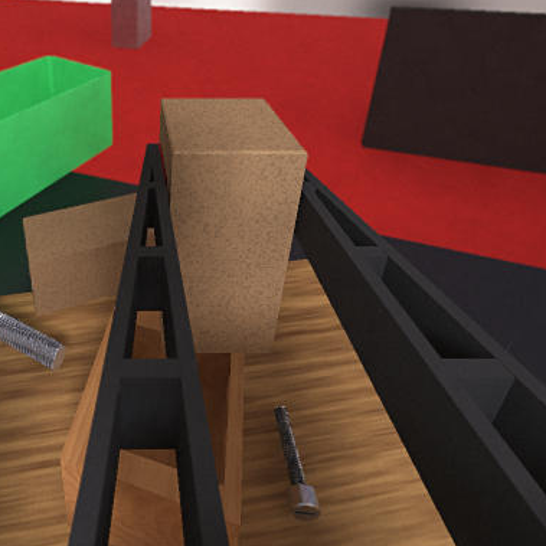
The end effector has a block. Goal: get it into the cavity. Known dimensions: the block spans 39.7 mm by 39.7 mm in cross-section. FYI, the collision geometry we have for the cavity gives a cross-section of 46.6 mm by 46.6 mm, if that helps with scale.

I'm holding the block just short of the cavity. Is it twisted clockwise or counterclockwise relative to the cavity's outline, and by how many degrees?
Counterclockwise, 17 degrees.
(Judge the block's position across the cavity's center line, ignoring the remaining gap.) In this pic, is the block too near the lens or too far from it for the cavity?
Too far
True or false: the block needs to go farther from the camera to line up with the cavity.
False
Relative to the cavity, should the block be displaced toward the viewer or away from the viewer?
Toward the viewer
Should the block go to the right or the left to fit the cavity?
It should go to the left.
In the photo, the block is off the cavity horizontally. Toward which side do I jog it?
The left side
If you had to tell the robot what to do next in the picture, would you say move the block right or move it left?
I'd say move it left.
